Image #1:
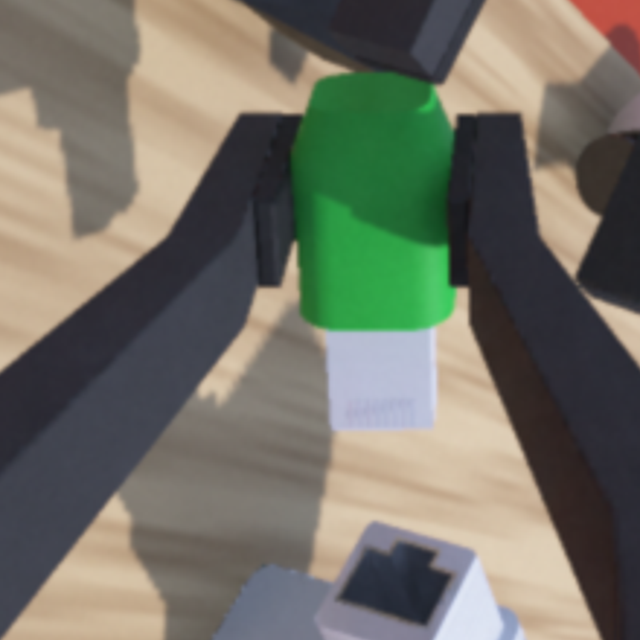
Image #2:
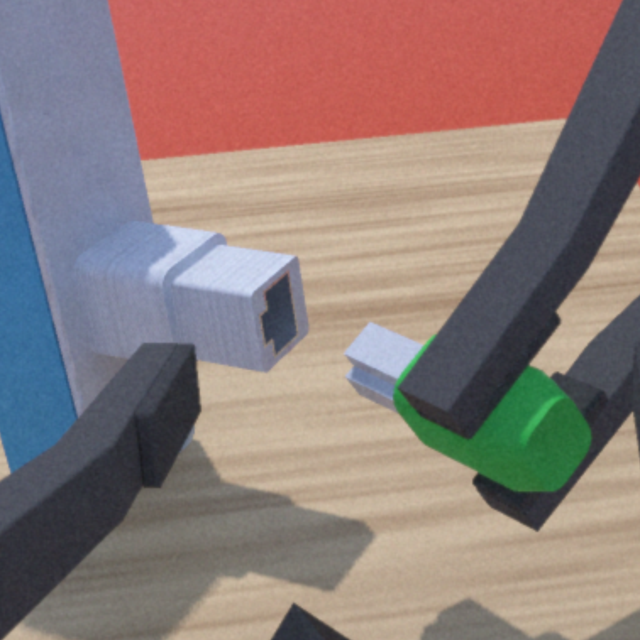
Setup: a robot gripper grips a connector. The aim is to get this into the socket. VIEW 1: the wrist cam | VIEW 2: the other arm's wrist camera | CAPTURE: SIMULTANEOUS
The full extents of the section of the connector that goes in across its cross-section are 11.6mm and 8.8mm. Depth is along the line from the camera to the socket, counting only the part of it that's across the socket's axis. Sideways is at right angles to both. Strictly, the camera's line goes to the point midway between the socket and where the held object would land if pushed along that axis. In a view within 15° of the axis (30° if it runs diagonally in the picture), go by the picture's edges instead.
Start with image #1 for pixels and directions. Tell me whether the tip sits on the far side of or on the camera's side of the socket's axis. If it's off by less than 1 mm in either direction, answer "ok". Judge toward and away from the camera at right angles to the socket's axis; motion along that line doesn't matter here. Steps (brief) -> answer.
Image #1: tip at (384, 414), socket at (396, 586)
Image #2: tip at (372, 359), socket at (281, 314)
Let g be the gap along the axis, d the offset away from image #1's camera, and s the offset to the right in image #1
s ≈ 6.5 mm
In image #1 it looks 17.7 mm out along the axis: 0.59 g + 0.81 d - 0.02 s = 17.7
In image #2 it looks 15.3 mm out along the axis: 0.86 g - 0.08 d - 0.51 s = 15.3
Solving: g = 22.2 mm, d = 5.8 mm
Final answer: far side
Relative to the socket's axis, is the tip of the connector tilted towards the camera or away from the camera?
towards
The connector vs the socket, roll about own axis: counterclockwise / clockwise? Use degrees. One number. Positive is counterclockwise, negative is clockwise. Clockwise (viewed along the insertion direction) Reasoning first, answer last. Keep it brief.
Across its tip, its midline runs from (334, 414) to (434, 414)
Matched to the socket, that would run from (342, 402) to (428, 427)
So it's rolled about 26° counterclockwise
Final answer: 26
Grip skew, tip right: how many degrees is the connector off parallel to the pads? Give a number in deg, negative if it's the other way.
0
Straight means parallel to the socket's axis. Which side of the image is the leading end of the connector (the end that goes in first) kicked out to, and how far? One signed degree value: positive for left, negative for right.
17°
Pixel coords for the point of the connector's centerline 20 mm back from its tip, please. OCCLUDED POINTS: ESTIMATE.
(378, 260)
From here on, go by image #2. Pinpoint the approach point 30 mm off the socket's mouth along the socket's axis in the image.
(440, 340)
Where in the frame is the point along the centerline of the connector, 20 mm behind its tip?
(459, 398)
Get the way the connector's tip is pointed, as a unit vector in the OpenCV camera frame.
[-0.72, -0.26, 0.64]
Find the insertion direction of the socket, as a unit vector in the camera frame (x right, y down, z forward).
[-0.92, -0.13, 0.36]
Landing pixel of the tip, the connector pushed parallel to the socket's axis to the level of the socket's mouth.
(253, 337)
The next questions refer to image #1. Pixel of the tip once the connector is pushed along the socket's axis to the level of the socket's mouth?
(429, 527)
